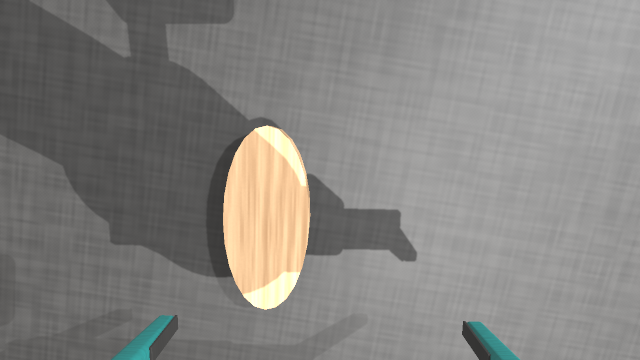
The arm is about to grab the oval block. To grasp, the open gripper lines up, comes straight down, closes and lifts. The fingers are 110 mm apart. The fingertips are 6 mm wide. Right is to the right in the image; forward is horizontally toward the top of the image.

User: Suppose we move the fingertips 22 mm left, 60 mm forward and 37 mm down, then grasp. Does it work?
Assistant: Yes

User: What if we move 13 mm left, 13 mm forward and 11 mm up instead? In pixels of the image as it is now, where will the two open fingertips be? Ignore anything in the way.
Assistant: (124, 303) and (439, 310)

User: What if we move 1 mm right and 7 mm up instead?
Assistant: (171, 333) and (472, 339)
